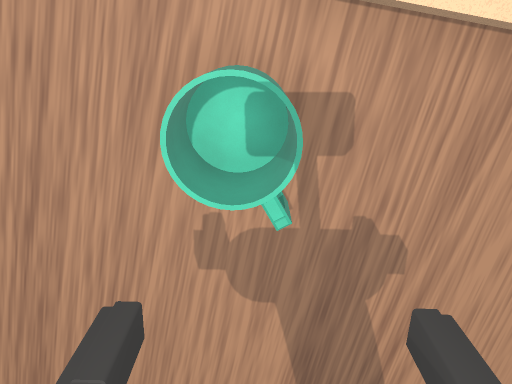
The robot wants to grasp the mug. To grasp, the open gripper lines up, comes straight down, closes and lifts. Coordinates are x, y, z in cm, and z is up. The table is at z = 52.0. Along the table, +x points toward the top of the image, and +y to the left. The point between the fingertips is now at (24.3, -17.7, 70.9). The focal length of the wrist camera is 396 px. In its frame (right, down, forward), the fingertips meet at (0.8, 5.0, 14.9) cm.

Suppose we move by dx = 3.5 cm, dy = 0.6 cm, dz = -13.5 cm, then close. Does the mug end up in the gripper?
No.

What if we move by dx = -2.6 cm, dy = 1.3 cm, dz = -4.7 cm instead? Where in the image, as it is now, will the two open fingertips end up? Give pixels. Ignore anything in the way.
(147, 304) and (342, 309)

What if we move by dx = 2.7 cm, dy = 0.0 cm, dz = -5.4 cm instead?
(168, 201) and (375, 206)
